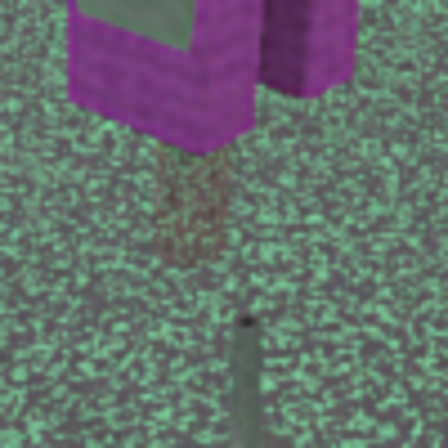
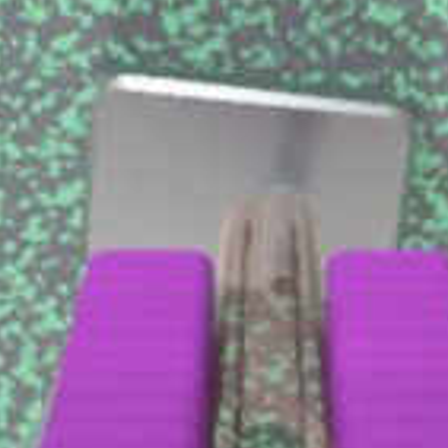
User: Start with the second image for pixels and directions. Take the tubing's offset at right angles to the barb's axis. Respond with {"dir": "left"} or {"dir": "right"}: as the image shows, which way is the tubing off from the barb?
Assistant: {"dir": "left"}
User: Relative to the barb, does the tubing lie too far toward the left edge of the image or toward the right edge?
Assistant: It lies too far toward the left edge.
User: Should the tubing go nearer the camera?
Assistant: No
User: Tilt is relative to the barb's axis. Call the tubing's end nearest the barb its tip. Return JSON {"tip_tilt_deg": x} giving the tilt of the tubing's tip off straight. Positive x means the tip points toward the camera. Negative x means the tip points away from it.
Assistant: {"tip_tilt_deg": 4}
